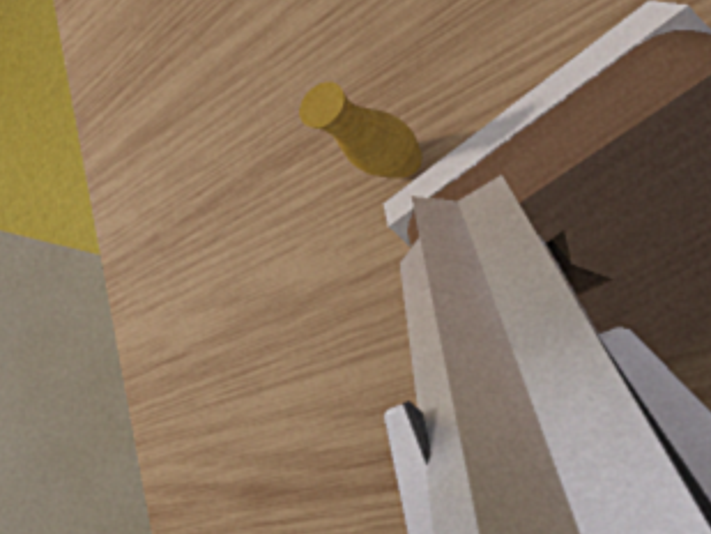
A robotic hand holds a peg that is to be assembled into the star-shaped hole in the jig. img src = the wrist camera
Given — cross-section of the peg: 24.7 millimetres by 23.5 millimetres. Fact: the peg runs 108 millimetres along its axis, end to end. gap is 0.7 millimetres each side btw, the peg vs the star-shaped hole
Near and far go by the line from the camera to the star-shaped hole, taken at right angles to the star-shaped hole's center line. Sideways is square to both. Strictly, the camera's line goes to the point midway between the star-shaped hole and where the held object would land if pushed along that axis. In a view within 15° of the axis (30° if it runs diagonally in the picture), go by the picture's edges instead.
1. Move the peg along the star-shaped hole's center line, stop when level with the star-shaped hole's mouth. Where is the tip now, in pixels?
[443, 190]
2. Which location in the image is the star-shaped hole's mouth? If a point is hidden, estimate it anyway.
[538, 284]
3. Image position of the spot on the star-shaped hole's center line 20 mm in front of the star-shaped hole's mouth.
[564, 324]
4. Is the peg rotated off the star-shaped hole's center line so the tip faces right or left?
right
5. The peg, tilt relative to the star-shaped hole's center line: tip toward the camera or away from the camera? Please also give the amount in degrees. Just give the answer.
1° toward
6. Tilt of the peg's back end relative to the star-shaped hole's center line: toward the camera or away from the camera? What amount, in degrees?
1° away
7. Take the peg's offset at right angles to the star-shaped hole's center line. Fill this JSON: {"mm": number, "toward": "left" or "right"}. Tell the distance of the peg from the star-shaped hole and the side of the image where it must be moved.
{"mm": 7.3, "toward": "right"}
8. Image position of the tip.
[463, 233]
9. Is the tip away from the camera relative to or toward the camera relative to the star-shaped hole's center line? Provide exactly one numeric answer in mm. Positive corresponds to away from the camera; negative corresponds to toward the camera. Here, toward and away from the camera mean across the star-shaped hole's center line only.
-32.2
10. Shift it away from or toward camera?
Away
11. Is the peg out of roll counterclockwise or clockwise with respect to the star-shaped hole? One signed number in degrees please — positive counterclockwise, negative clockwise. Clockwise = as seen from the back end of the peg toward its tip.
-10
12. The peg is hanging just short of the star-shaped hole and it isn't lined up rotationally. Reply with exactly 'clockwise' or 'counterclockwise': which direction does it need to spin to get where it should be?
counterclockwise
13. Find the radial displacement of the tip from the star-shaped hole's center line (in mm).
33.0
